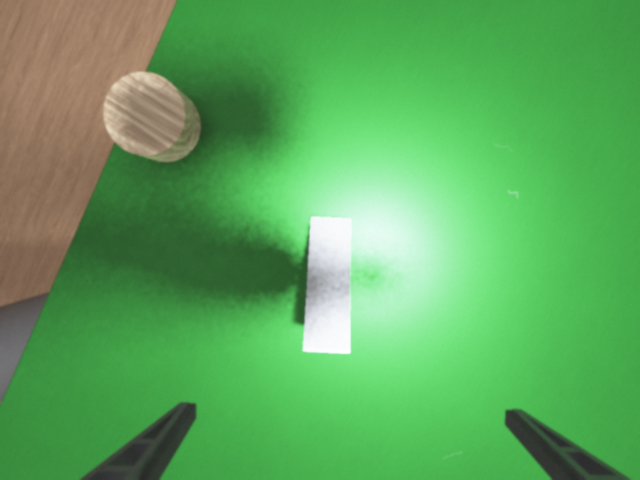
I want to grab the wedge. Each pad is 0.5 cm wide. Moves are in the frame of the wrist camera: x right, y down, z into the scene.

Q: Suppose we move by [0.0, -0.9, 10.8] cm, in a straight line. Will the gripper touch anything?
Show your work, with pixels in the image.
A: Path of the gripper's tip: [350, 413] to [335, 309]
Height above the table: 13.5 cm to 2.6 cm
Nothing is in the way.
Answer: No.

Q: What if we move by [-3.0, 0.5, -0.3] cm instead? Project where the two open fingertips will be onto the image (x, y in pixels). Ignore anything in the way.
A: [85, 433] and [403, 439]

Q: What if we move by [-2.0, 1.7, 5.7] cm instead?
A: [197, 387] and [395, 391]

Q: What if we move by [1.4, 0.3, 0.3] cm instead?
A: [245, 414] and [543, 420]
